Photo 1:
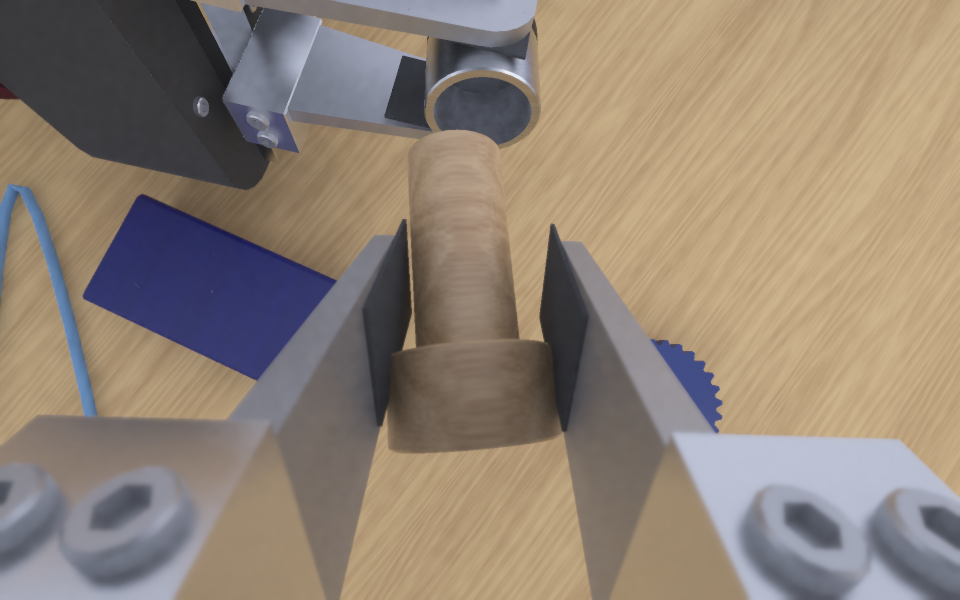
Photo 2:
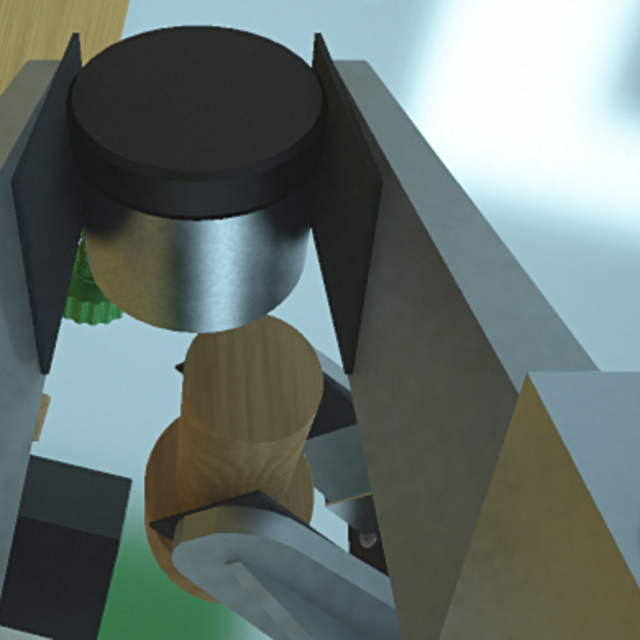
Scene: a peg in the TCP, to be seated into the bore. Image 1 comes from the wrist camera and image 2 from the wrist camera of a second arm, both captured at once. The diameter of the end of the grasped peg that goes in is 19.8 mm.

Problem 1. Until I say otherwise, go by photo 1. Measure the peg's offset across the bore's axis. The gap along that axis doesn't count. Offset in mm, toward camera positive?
9 mm
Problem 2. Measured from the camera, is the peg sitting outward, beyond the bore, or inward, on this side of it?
Inward
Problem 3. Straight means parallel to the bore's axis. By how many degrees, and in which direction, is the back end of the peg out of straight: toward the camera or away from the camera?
3.3°, away from the camera
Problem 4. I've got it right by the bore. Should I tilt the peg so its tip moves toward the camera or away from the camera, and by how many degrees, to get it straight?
Tip away from the camera, 3.3°
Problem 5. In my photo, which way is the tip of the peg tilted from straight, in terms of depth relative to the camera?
Toward the camera
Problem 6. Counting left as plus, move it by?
-6 mm
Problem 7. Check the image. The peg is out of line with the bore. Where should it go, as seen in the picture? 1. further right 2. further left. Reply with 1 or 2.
1
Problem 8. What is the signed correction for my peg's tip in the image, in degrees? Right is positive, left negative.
4.9°
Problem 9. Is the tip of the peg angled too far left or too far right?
Too far left
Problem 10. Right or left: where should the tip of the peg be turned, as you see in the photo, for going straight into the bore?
right
